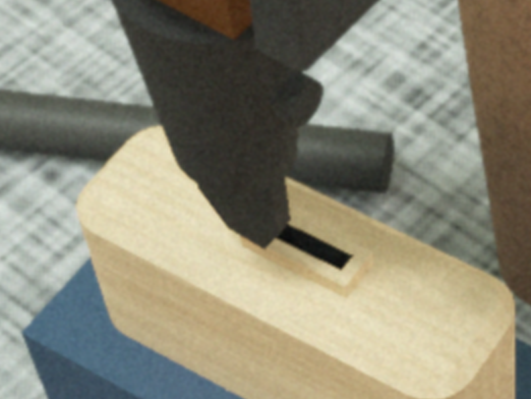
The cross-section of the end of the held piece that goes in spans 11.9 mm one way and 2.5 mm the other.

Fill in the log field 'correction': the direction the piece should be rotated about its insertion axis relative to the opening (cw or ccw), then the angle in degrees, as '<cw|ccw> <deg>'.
ccw 3
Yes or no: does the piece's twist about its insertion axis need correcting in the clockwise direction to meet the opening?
No
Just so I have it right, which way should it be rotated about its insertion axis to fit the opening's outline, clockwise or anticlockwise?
Anticlockwise
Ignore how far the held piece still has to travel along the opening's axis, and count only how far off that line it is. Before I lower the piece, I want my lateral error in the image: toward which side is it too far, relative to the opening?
The left.
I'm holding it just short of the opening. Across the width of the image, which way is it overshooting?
To the left.
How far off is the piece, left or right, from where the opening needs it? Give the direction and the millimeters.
7 mm left
